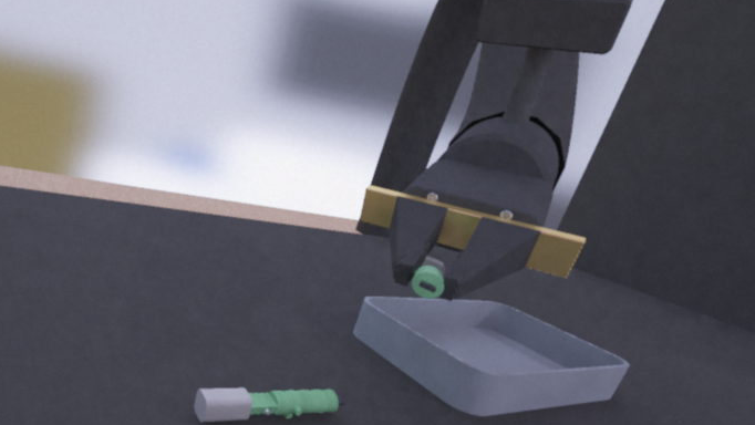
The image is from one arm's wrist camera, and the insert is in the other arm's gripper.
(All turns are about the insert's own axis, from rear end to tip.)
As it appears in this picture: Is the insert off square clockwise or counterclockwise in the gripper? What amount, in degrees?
clockwise, 7°
